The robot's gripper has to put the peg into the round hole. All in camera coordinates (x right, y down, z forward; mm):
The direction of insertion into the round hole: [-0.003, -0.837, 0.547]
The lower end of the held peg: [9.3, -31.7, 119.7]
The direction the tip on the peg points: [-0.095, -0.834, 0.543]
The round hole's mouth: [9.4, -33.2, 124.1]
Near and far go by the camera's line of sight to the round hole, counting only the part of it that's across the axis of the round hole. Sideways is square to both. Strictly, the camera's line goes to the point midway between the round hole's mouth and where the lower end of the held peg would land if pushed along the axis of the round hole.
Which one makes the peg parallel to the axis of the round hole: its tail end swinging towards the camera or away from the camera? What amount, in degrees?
Towards, 0.7 degrees

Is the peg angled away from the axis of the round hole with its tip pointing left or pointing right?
Left

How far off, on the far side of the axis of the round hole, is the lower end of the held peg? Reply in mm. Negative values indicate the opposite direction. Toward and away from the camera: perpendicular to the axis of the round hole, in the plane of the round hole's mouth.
-2.9
